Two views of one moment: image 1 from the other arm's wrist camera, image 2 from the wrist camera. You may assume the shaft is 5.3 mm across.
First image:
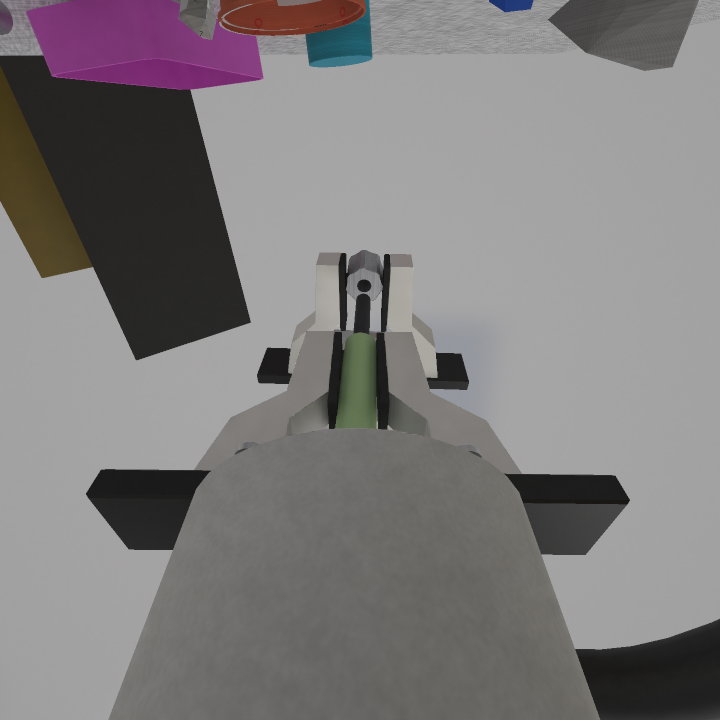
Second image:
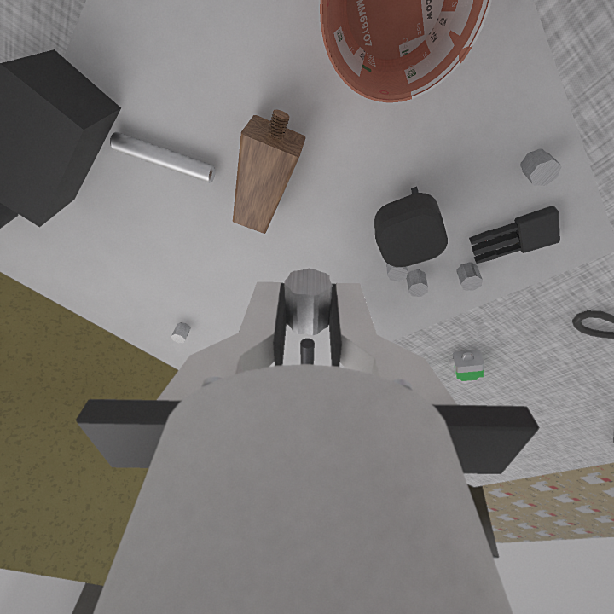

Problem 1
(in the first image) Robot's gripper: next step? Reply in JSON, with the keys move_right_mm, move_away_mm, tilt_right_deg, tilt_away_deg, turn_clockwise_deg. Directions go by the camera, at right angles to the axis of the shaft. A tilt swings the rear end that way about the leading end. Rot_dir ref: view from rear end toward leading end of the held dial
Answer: {"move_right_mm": 0.0, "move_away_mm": 0.0, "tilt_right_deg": 0, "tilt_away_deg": 0, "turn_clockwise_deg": 0}
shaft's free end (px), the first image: (363,300)
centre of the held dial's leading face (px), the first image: (364,285)
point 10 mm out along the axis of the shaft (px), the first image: (364,287)
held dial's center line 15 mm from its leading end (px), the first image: (365,269)
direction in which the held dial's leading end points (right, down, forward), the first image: [-0.04, 0.62, -0.78]
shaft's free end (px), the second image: (307,343)
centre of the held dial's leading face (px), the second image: (307,321)
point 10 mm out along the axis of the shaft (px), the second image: (307,323)
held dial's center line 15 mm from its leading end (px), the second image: (308,286)
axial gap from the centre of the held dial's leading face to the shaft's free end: 11.0 mm
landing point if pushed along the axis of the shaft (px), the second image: (307,343)
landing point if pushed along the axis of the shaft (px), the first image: (363,300)
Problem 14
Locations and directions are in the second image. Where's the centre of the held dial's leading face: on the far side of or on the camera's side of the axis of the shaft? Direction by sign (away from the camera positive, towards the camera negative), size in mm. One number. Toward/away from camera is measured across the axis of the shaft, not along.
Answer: 0.0
